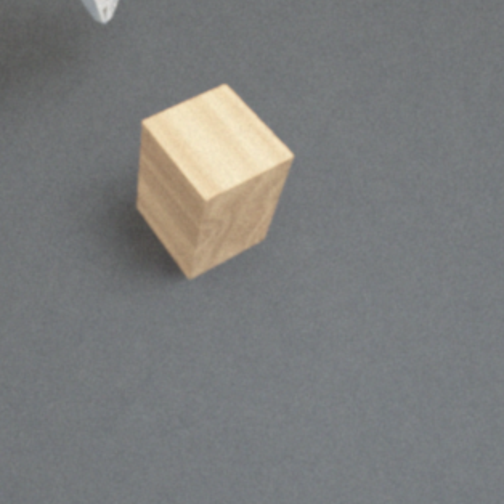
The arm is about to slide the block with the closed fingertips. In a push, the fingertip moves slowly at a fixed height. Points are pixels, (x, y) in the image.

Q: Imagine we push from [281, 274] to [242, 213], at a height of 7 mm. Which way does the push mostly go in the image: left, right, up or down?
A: up

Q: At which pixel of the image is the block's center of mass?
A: [207, 184]

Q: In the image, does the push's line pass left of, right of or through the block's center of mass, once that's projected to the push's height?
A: Right of it

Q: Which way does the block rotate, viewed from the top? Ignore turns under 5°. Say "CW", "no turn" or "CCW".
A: CCW
